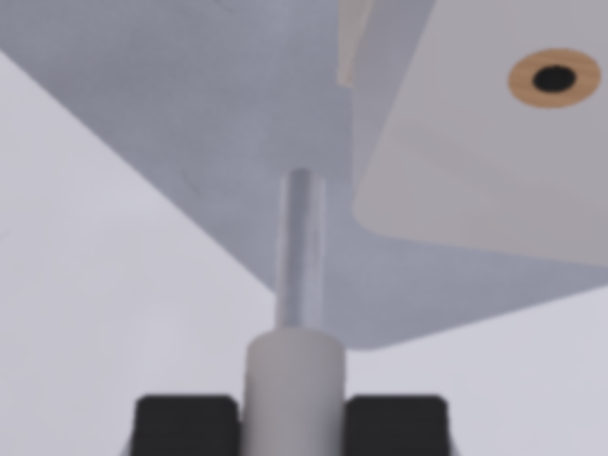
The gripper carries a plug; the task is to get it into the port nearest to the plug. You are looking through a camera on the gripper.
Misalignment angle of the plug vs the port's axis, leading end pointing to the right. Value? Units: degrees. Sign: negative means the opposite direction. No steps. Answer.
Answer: 0
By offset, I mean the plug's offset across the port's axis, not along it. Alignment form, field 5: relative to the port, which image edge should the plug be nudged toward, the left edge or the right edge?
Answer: Right edge
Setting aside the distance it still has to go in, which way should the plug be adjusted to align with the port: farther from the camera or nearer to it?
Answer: Farther
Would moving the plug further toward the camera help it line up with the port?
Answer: No
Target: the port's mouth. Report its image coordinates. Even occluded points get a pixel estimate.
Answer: (554, 79)
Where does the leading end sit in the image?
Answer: (303, 177)
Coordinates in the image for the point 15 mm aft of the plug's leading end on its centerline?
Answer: (297, 321)
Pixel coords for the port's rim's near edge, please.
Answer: (555, 64)
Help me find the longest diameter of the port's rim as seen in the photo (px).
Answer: 45
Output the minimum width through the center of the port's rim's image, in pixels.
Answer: 28
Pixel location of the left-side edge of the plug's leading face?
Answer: (288, 178)
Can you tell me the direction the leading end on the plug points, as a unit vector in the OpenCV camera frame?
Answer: [0.01, -0.71, 0.70]
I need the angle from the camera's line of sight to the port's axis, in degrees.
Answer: 50
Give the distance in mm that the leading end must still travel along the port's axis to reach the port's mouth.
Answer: 12.7 mm
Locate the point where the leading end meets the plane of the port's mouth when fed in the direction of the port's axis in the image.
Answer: (306, 71)
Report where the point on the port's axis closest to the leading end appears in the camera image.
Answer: (568, 184)
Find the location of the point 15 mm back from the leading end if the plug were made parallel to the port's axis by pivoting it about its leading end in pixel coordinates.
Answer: (298, 322)
